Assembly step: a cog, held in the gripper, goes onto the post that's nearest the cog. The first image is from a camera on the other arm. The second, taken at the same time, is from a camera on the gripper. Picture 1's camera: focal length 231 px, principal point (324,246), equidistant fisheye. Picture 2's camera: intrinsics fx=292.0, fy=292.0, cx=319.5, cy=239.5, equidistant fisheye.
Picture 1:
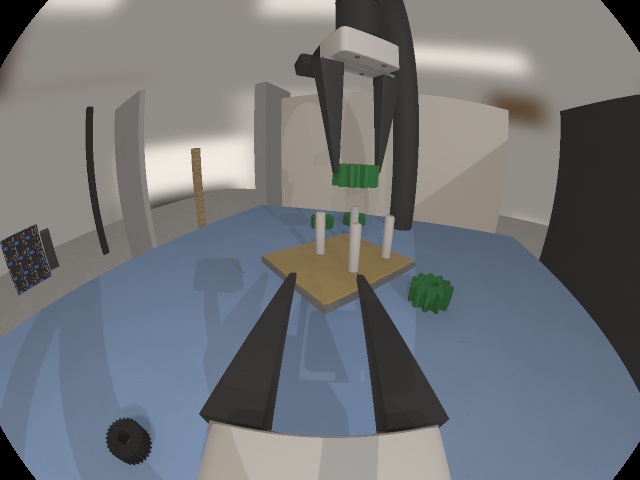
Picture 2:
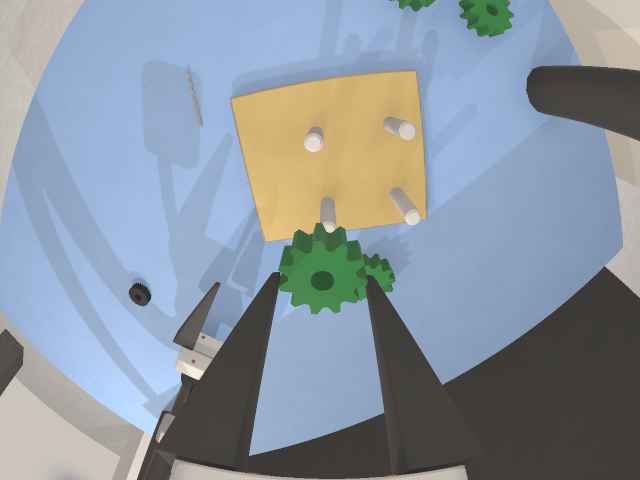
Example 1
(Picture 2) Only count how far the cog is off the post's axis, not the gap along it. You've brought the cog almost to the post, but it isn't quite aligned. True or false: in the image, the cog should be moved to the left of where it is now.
False
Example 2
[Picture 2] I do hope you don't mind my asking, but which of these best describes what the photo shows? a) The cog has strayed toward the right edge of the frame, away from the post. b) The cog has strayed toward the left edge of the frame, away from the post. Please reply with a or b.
b
